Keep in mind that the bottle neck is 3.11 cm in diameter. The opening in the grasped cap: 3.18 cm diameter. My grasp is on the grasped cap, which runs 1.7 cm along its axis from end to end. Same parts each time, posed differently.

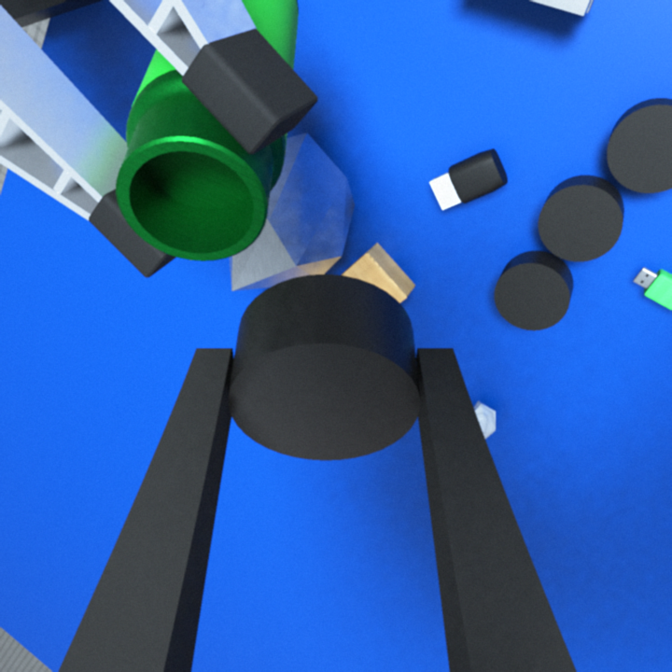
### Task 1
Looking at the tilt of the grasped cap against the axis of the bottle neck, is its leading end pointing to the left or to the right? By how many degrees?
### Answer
Right, 0.5°

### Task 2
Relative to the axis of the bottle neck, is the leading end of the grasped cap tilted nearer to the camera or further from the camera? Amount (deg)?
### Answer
Further, 0.4°
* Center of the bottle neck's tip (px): [192, 205]

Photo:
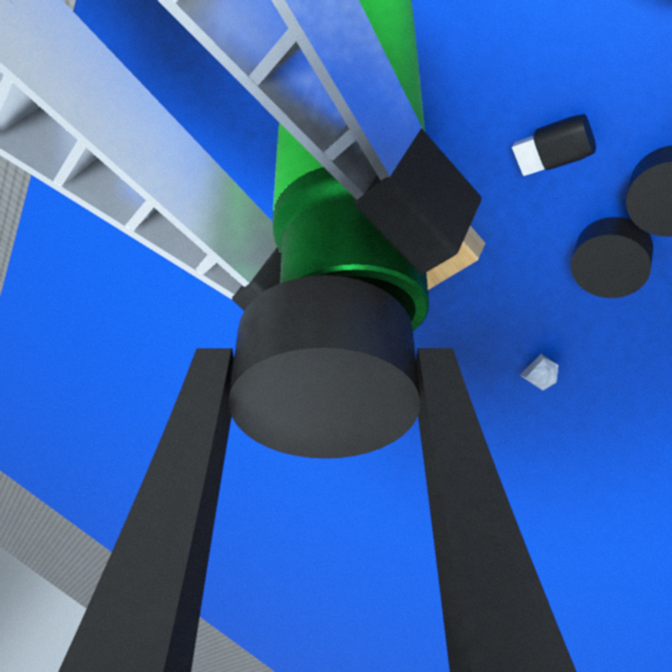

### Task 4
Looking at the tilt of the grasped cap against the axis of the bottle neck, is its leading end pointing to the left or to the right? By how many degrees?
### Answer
Left, 0.2°

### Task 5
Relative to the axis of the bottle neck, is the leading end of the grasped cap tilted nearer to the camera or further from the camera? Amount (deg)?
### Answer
Further, 10.1°
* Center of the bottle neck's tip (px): [353, 312]

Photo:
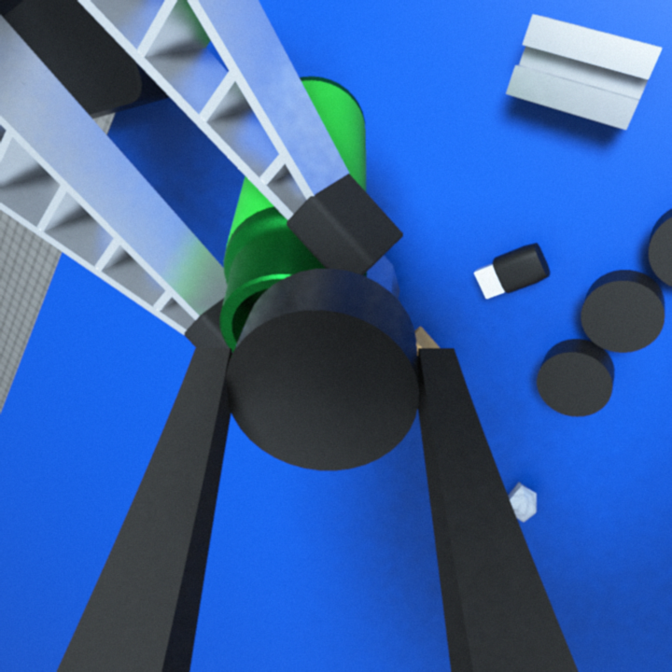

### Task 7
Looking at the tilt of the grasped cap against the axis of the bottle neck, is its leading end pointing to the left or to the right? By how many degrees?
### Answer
Right, 4.4°

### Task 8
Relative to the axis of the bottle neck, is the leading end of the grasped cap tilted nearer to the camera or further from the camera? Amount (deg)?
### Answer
Further, 12.3°
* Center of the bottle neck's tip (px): [288, 331]
